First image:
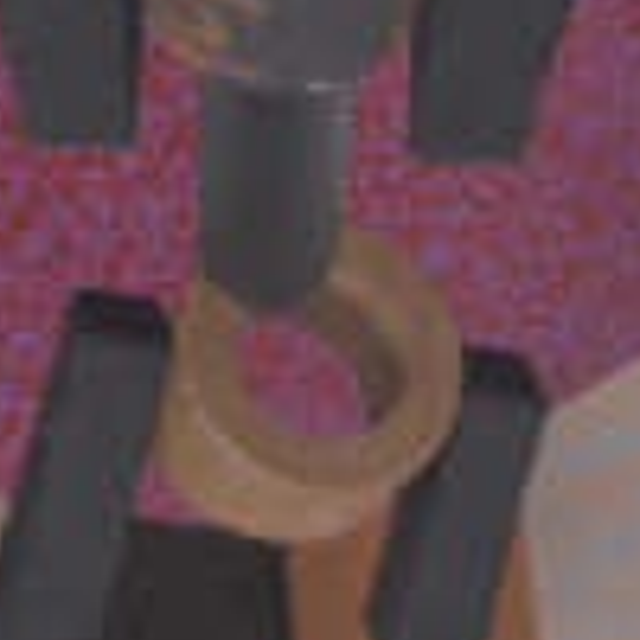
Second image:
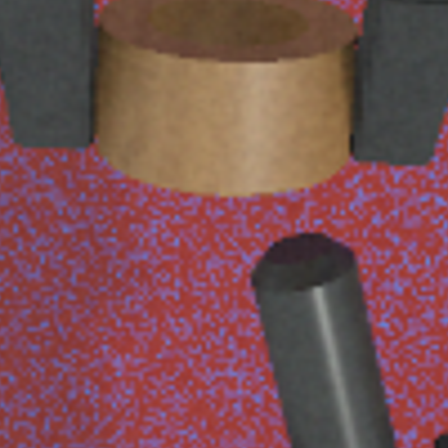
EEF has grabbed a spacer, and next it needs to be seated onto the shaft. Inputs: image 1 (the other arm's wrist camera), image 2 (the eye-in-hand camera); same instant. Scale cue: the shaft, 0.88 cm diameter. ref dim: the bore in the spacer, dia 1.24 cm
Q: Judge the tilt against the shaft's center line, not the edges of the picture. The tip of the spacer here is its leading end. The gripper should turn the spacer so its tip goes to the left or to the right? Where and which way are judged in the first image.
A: So the tip goes to the left.
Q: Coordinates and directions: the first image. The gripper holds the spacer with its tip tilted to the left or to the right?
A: The tip is tilted to the right.
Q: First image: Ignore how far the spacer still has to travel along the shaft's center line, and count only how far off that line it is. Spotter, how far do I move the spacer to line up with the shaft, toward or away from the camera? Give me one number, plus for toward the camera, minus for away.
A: -1.7 mm
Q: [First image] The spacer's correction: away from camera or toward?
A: Away from the camera.
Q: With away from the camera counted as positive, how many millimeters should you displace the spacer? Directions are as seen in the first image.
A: 1.7 mm
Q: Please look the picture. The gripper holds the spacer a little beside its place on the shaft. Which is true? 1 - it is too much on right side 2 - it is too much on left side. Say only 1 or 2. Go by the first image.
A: 1
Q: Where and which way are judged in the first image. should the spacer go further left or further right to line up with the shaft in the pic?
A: further left
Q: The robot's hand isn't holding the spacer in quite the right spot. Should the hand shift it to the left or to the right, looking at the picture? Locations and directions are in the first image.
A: It should shift it to the left.
